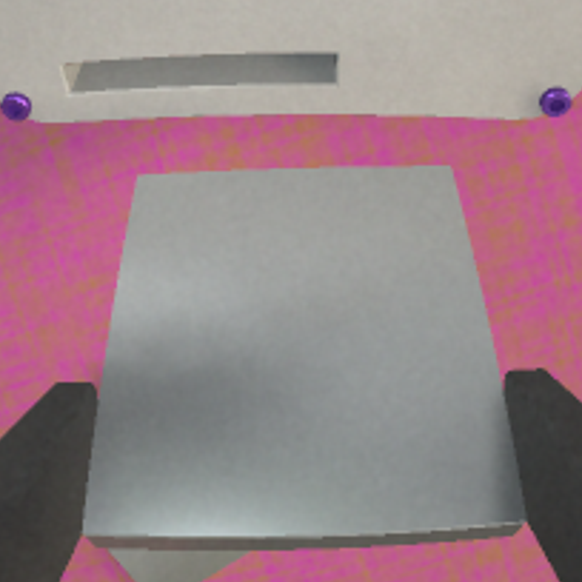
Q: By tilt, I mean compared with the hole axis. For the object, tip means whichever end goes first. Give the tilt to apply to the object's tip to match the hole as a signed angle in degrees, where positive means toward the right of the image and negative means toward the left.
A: +1.6°
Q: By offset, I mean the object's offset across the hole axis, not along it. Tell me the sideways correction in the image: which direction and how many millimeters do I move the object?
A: Left, 17 mm
